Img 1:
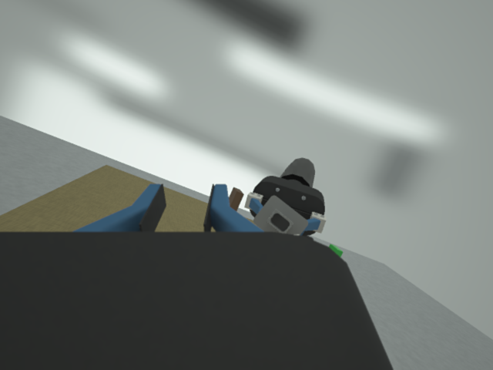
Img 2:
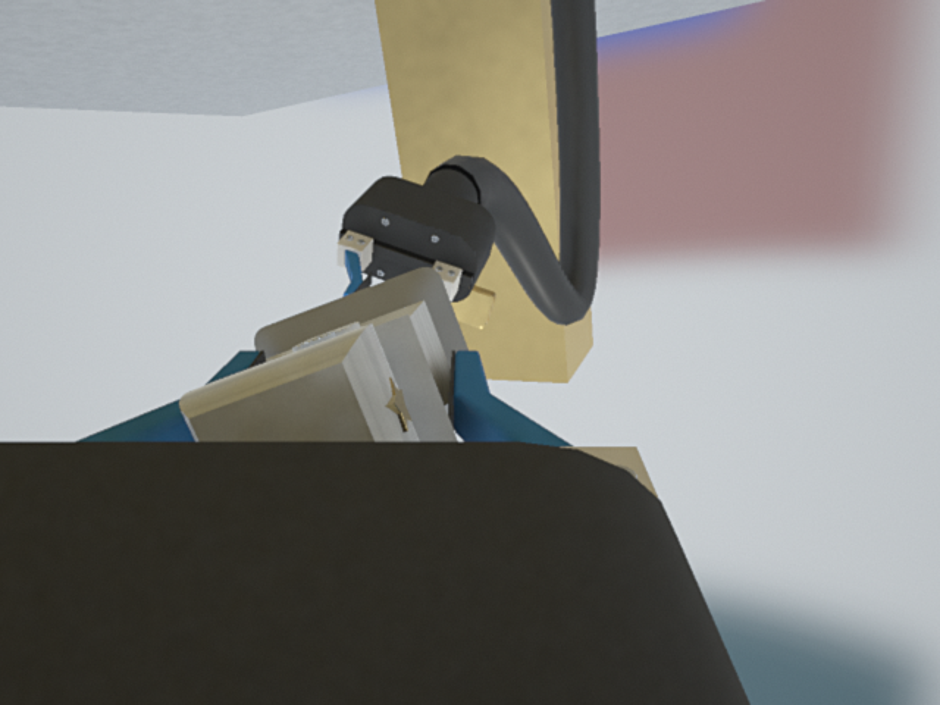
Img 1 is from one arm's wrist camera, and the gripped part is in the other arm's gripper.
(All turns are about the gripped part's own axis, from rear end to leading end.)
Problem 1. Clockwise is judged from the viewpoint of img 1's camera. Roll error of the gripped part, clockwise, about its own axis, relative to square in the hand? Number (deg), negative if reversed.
20
